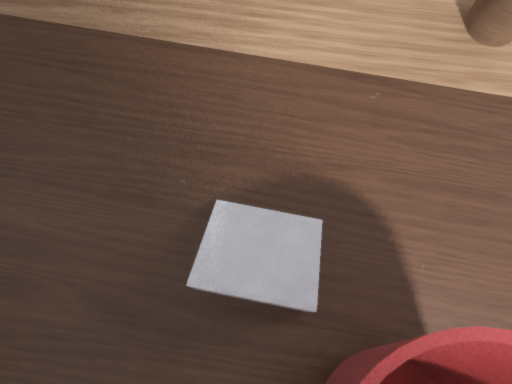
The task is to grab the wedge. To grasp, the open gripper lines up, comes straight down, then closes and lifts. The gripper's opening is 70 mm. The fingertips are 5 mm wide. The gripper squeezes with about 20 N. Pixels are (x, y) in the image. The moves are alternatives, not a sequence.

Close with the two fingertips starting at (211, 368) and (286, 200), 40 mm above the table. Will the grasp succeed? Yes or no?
No

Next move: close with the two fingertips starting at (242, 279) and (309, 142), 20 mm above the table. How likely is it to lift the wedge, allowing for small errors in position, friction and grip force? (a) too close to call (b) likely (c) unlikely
c
